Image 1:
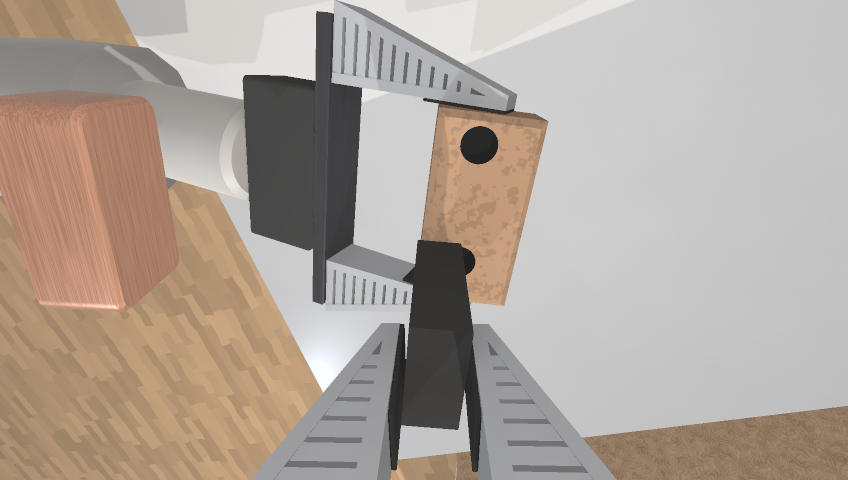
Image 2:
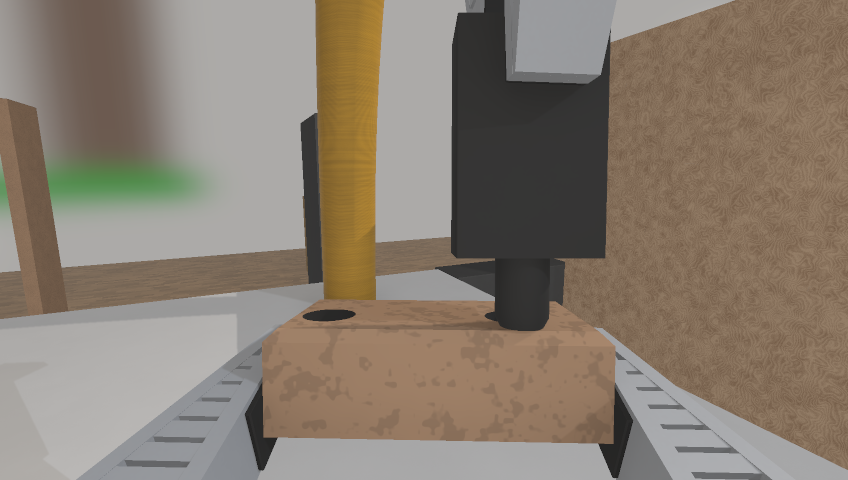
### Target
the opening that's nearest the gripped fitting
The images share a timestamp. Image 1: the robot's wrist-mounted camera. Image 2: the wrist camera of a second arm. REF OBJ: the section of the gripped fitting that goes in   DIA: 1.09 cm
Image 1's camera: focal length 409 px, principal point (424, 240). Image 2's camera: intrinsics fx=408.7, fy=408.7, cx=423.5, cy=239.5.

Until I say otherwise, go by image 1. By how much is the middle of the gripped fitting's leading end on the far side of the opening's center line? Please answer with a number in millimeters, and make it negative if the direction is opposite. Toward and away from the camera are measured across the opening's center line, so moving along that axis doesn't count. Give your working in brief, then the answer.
Image 1: tip at (435, 260), opening at (458, 262)
Image 2: tip at (521, 325), opening at (511, 316)
Let g be the gap along the axis, d the offset away from image 1's camera, and s the offset to the right in image 1
s ≈ -8.1 mm
In image 1 it looks -1.3 mm out along the axis: 0.46 g + 0.89 d + 0.05 s = -1.3
In image 2 it looks -1.7 mm out along the axis: 0.97 g + 0.08 d + 0.21 s = -1.7
Solving: g = 0.1 mm, d = -1.1 mm
So: -1.1

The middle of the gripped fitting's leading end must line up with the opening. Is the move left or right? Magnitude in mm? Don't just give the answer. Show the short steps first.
Tip at (435, 260), opening at (458, 262)
Gap along the axis ≈ 0.2 mm
Pushed straight in, it lands at (435, 260)
Its miss has a component of 23.1 px left
Scale that way ≈ 2.83 px/mm
Offset = 23.1 / 2.83 = 8.2 mm
So: Right, 8.2 mm
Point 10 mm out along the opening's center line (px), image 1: (460, 275)
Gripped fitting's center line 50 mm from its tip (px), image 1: (435, 354)
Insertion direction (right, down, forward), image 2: [0.00, 1.00, 0.05]
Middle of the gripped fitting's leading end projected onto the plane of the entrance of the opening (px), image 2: (521, 326)

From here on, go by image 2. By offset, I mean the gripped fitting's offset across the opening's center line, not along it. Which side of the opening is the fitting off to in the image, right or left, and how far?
Right, 2.2 mm
